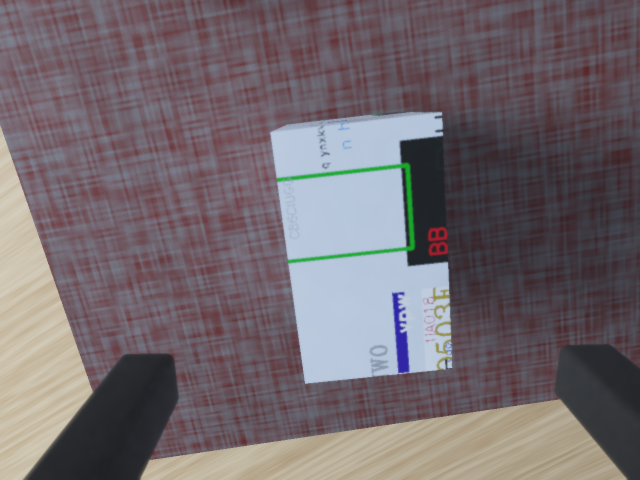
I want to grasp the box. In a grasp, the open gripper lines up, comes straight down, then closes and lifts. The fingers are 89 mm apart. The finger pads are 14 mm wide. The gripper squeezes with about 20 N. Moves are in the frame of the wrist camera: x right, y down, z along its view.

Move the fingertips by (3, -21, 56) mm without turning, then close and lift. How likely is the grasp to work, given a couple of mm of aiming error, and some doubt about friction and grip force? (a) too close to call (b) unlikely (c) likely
a
